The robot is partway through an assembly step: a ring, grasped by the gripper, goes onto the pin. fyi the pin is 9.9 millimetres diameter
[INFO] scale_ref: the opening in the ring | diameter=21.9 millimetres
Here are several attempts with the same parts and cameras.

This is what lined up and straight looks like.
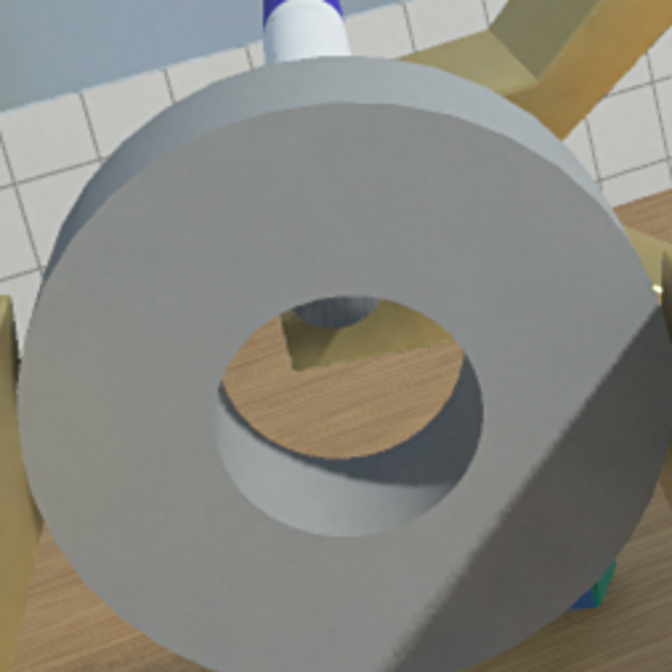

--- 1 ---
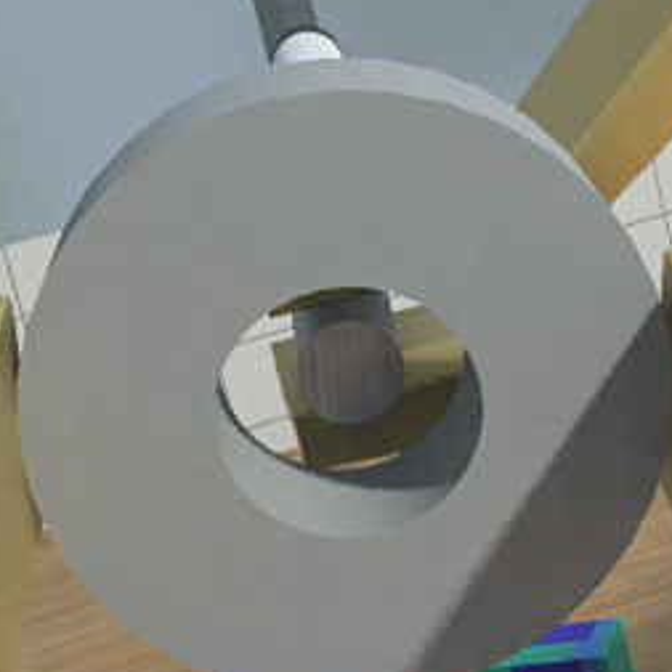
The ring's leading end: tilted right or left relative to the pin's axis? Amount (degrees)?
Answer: 0 deg

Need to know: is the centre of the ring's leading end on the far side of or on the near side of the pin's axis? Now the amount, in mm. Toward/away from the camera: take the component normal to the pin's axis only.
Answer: 2.4 mm to the near side

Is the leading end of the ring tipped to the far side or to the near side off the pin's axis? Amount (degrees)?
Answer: 0 deg

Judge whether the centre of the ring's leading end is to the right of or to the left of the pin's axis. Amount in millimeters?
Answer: 0.6 mm left
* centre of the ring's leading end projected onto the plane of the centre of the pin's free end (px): (340, 349)
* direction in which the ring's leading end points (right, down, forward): [-0.06, -0.33, 0.94]

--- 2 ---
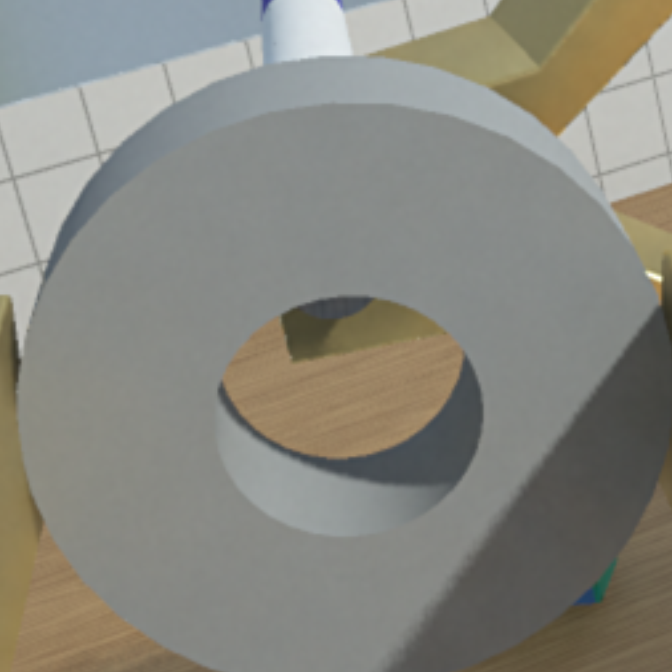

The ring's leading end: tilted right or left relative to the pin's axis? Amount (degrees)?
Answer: 0 deg

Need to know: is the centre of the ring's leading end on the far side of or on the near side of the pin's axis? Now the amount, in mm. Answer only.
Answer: 1.8 mm to the far side

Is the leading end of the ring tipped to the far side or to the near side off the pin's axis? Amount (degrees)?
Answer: 0 deg

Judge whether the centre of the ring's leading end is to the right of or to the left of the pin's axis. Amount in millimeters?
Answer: 0.0 mm
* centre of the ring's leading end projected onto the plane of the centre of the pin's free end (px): (334, 289)
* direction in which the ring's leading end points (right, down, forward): [-0.06, -0.41, 0.91]

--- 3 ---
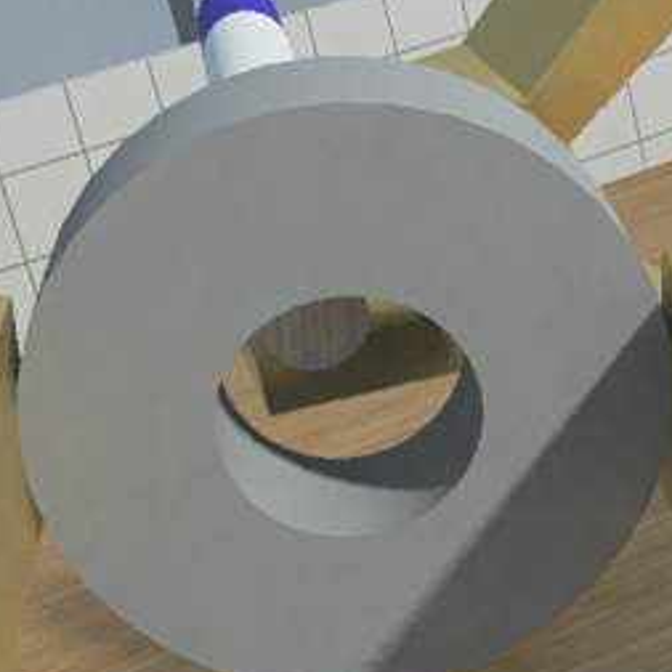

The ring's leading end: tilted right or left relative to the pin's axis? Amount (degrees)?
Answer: 4 deg right

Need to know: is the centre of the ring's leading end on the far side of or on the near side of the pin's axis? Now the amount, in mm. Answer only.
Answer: 1.8 mm to the far side

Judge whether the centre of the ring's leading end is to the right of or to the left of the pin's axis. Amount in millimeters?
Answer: 1.6 mm right
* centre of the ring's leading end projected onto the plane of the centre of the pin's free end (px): (336, 333)
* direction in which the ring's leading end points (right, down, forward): [-0.06, -0.40, 0.91]

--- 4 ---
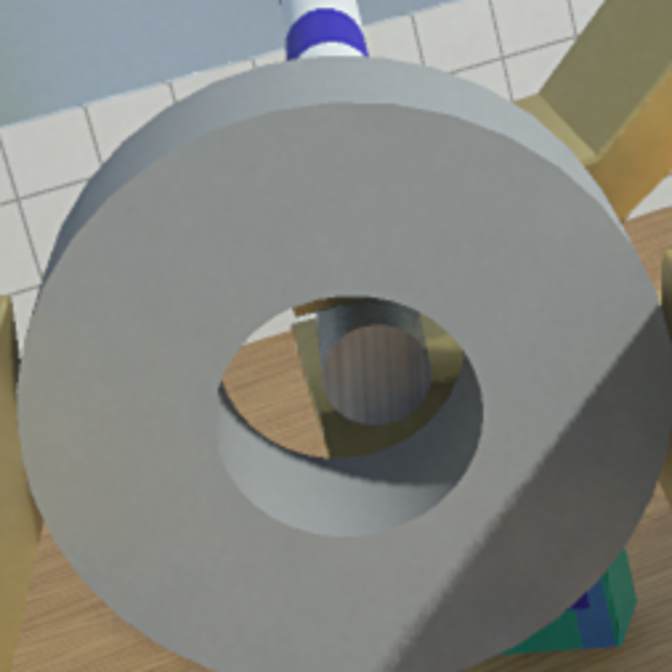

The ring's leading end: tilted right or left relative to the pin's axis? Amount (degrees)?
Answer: 0 deg

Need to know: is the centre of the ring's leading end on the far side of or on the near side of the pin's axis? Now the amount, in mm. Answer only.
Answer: 3.3 mm to the near side

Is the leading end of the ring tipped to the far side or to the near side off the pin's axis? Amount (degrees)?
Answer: 0 deg

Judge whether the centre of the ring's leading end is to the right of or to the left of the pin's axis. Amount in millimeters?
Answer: 2.8 mm left
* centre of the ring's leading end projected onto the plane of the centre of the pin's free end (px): (340, 347)
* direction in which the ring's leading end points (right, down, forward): [-0.06, -0.40, 0.91]

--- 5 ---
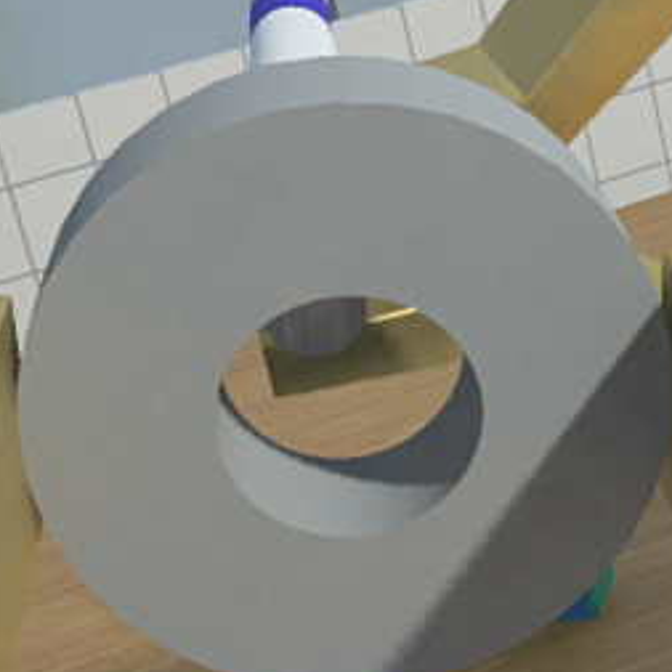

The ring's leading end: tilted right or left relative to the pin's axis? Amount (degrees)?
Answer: 0 deg

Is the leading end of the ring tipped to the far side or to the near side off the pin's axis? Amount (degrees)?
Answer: 0 deg

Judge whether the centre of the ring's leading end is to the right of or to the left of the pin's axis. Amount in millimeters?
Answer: 2.0 mm right
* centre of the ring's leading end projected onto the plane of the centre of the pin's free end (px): (336, 307)
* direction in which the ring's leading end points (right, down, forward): [-0.06, -0.40, 0.91]

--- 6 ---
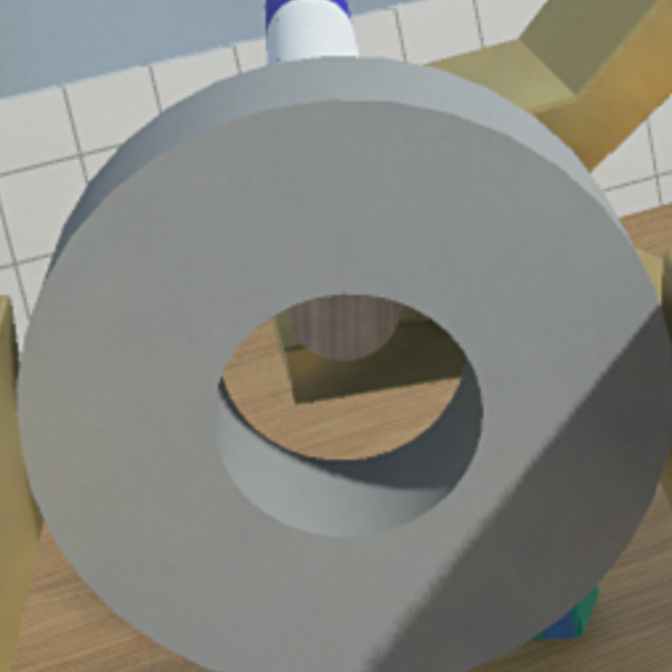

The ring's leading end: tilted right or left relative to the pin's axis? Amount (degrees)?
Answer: 1 deg right

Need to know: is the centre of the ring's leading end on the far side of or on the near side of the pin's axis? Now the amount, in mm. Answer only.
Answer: 3.5 mm to the far side

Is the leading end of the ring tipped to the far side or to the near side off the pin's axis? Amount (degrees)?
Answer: 1 deg to the far side

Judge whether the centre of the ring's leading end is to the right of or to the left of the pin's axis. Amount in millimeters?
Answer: 0.6 mm left
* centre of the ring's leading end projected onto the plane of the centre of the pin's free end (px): (342, 346)
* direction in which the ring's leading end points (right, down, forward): [-0.04, -0.39, 0.92]

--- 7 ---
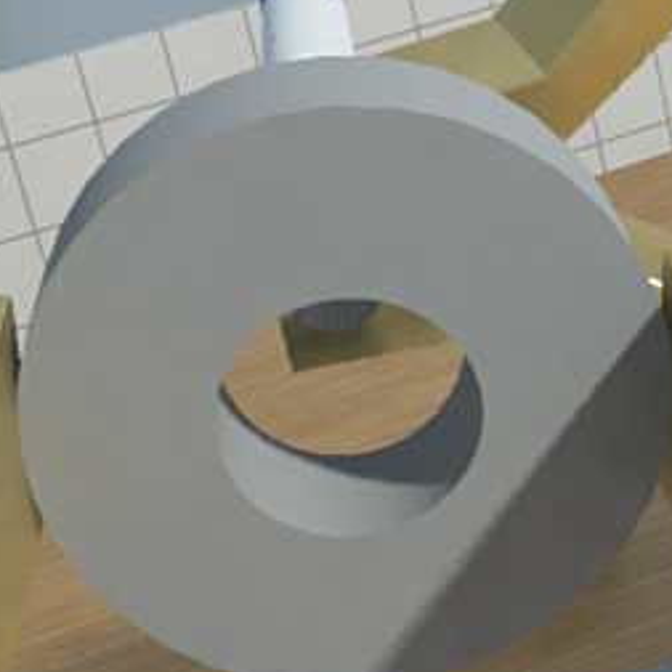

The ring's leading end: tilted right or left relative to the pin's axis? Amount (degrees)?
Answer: 0 deg

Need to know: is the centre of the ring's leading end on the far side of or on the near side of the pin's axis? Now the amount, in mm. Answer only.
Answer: 1.4 mm to the far side

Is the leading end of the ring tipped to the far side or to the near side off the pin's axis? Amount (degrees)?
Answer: 0 deg
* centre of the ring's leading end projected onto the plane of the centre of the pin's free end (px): (335, 297)
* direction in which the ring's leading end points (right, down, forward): [-0.06, -0.42, 0.90]
